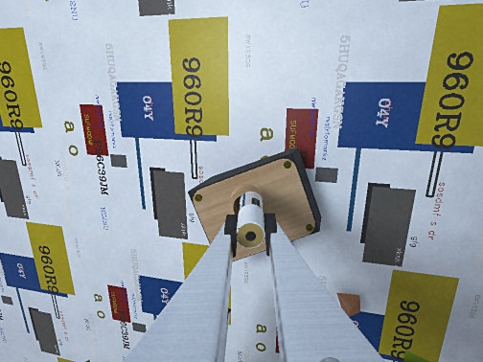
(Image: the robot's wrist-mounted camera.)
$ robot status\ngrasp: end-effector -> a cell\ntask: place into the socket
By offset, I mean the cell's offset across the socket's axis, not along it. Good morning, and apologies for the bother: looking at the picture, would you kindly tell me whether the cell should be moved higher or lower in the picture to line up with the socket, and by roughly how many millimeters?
Lower, by 5.3 mm
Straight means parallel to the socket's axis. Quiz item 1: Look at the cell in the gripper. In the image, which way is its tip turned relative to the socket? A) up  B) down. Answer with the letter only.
A
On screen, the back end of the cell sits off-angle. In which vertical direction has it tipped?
Down
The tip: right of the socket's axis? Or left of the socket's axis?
Right
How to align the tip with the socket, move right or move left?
Left
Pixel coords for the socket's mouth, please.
(245, 207)
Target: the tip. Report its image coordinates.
(251, 201)
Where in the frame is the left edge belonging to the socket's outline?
(233, 207)
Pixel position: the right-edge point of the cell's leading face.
(262, 201)
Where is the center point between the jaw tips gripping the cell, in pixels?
(250, 220)
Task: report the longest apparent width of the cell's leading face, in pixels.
22 px
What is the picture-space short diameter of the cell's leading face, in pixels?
21 px
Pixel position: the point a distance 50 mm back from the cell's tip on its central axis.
(250, 235)
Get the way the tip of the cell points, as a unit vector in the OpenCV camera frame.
[0.00, -0.33, 0.94]
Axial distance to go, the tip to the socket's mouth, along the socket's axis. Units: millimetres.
Unclear from nearly end-on: probably 0 to 17 mm. A side view would settle it.
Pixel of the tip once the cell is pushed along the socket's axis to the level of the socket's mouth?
(251, 199)
